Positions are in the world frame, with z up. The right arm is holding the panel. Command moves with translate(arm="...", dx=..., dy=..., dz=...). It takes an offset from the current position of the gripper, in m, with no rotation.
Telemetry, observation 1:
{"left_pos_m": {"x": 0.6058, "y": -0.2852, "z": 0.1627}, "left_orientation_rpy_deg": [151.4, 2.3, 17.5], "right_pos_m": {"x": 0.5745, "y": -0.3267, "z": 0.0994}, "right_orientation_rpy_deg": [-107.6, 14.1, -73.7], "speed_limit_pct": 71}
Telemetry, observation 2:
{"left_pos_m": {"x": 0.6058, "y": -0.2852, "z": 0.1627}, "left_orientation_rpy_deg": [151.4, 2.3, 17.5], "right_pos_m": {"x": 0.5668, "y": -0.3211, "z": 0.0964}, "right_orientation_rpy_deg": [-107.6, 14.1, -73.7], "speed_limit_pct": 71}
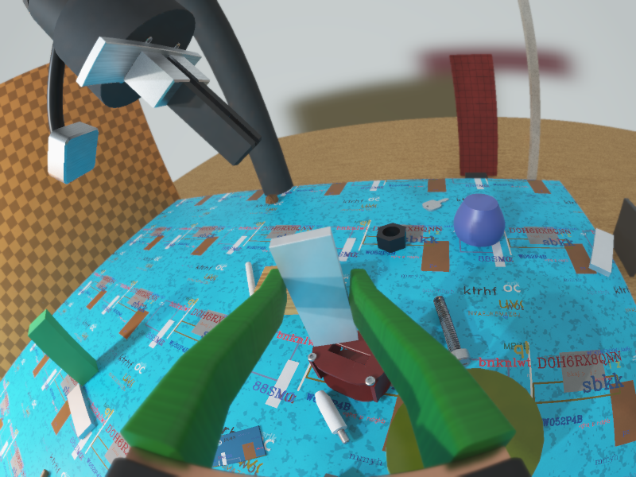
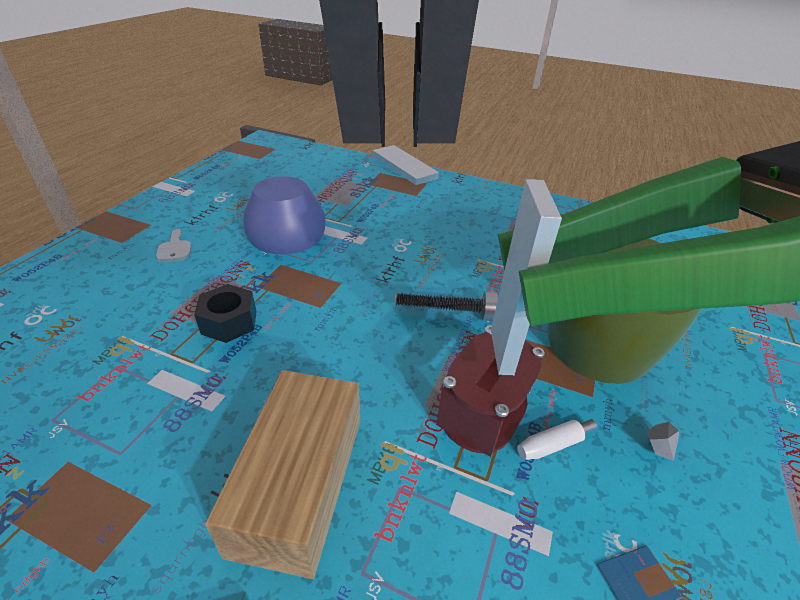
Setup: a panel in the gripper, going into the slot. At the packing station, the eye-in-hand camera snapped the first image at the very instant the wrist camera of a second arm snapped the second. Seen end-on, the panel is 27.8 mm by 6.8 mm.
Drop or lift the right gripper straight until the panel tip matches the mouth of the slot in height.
translate(arm="right", dx=0.0000, dy=0.0000, dz=-0.0178)

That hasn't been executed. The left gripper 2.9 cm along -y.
translate(arm="left", dx=0.0000, dy=-0.0290, dz=0.0000)

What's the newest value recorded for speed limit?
71%

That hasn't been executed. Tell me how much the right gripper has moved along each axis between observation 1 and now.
{"x": -0.0077, "y": 0.0056, "z": -0.0030}
